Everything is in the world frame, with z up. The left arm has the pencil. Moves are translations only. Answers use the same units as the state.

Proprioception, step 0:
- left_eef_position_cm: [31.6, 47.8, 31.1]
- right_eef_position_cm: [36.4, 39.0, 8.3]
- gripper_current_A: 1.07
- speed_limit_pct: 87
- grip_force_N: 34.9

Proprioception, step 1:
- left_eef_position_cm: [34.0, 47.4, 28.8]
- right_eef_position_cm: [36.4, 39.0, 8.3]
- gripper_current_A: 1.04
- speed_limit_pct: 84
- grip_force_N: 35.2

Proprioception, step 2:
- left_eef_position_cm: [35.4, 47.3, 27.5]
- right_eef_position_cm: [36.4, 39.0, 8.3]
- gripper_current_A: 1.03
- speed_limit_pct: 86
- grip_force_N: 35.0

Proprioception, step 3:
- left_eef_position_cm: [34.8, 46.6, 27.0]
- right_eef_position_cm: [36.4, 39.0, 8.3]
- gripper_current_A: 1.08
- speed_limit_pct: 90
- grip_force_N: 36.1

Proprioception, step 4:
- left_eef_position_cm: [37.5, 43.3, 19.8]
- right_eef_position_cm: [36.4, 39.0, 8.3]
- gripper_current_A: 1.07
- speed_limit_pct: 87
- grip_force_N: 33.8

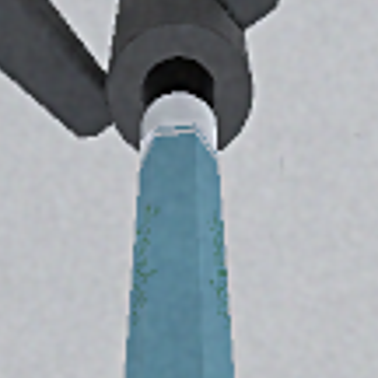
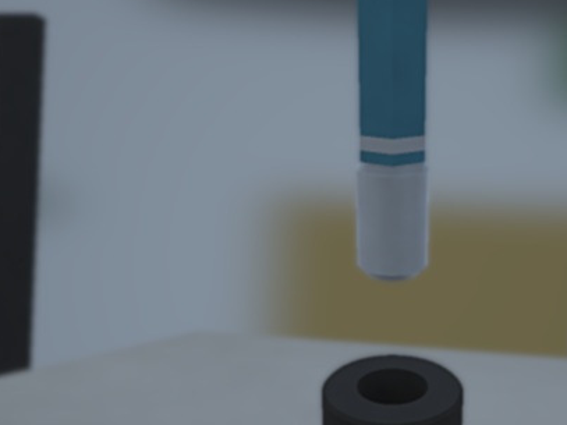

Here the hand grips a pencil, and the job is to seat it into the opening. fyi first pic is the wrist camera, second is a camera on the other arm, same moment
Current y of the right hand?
39.0
